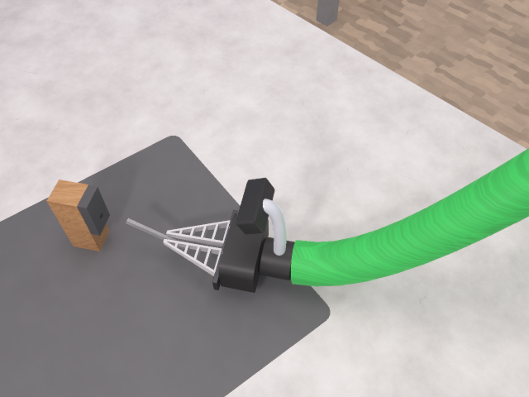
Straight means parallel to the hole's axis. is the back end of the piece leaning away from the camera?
yes
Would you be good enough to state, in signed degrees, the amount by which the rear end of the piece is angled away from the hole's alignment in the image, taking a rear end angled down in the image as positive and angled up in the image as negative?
+14°
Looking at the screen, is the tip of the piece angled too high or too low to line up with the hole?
Too high
